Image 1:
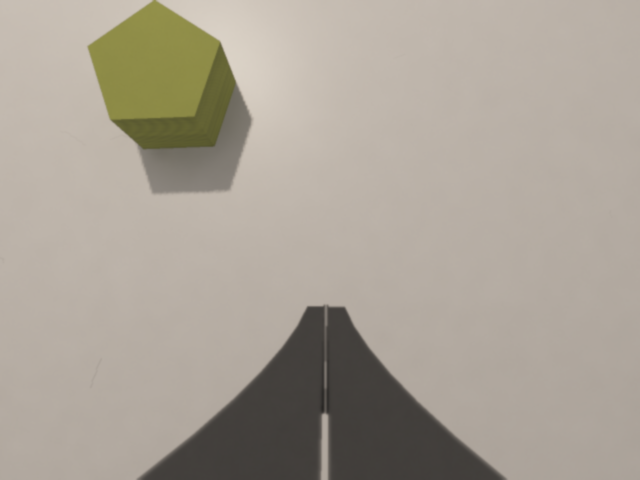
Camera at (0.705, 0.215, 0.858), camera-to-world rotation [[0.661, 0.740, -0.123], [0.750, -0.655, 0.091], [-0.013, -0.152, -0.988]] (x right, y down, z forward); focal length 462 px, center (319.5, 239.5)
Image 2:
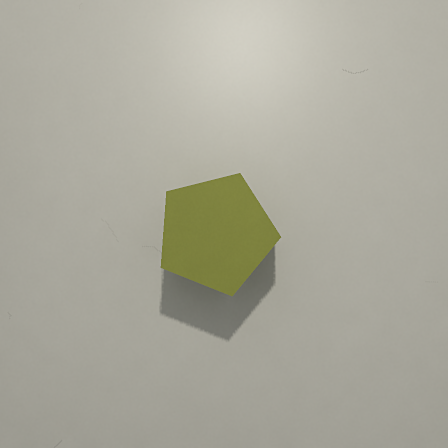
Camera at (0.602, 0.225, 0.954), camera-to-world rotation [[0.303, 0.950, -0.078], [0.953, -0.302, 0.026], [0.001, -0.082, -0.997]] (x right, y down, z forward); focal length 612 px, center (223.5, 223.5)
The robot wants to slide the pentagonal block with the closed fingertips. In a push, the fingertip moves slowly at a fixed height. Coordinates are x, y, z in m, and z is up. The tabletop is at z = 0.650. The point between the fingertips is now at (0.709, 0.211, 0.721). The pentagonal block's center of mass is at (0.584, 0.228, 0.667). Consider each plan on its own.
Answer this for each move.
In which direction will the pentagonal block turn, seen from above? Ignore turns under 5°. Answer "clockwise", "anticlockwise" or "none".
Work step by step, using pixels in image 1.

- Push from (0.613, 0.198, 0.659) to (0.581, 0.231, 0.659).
Center of mass: (167, 84)
Path: (162, 180) to (175, 83)
The line of the push goes through the center of mass.
That leaves almost no lever to turn it.
Answer: none

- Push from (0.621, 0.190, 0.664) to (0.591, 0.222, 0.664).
Center of mass: (167, 84)
Path: (155, 203) to (168, 106)
Looking along the push, its line passes 0.001 m right of the center of mass.
That leaves almost no lever to turn it.
Answer: none

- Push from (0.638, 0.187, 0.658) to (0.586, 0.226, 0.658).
Center of mass: (167, 84)
Path: (179, 238) to (175, 99)
The line of the push goes through the center of mass.
That leaves almost no lever to turn it.
Answer: none
